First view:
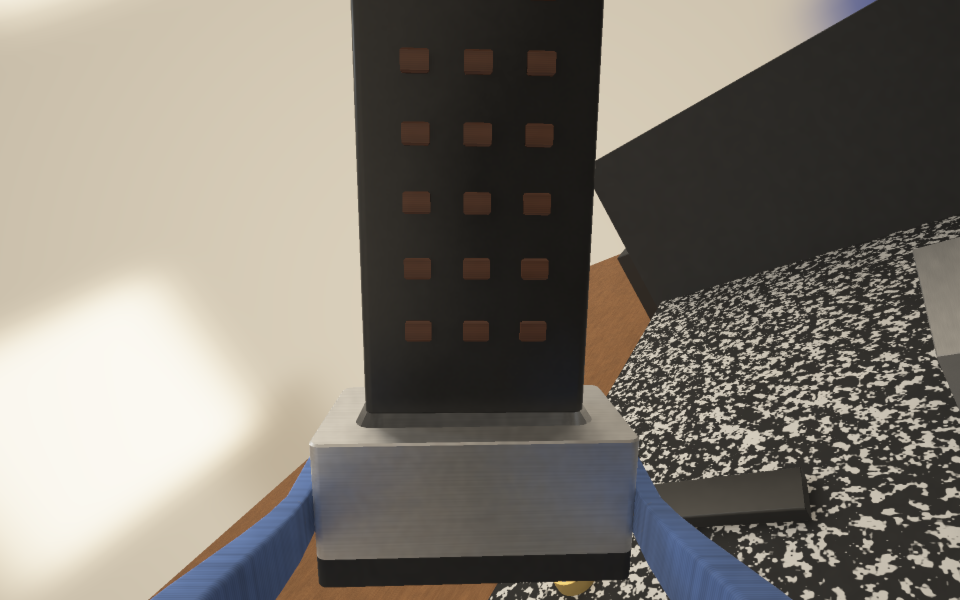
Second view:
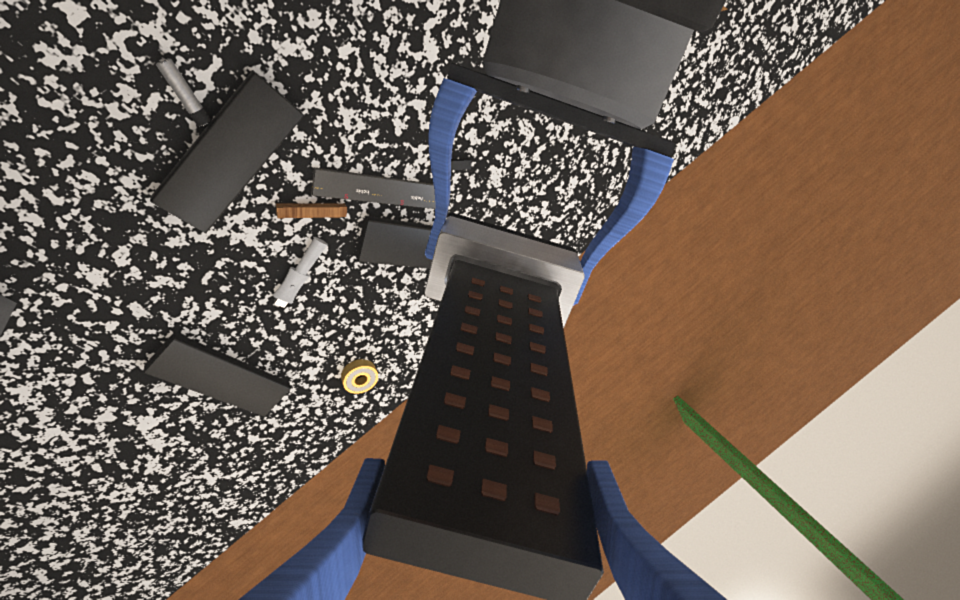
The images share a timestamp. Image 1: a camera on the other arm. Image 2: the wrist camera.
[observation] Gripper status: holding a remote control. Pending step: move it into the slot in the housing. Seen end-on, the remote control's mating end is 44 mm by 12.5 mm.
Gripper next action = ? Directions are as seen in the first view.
It's lined up and straight, so slide it straight in.
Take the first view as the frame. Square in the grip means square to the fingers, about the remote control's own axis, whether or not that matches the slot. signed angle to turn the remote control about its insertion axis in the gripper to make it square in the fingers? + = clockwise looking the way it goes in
-16°
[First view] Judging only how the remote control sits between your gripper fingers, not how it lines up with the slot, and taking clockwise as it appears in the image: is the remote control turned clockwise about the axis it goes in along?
Yes
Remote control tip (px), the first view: (474, 401)
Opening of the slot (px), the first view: (474, 410)
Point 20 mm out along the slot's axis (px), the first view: (474, 318)
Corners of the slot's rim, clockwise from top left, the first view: (371, 398), (573, 396), (590, 423), (358, 426)
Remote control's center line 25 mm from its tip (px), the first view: (475, 285)
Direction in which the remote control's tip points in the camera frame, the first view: [-0.01, 0.98, 0.19]
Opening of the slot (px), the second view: (502, 285)
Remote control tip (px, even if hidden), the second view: (502, 286)
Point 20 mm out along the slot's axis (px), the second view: (501, 306)
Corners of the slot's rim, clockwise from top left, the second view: (453, 254), (561, 285), (549, 315), (445, 285)
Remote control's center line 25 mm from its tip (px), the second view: (500, 314)
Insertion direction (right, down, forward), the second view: [0.07, -0.44, 0.89]
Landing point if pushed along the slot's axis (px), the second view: (502, 285)
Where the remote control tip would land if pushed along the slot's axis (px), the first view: (474, 410)
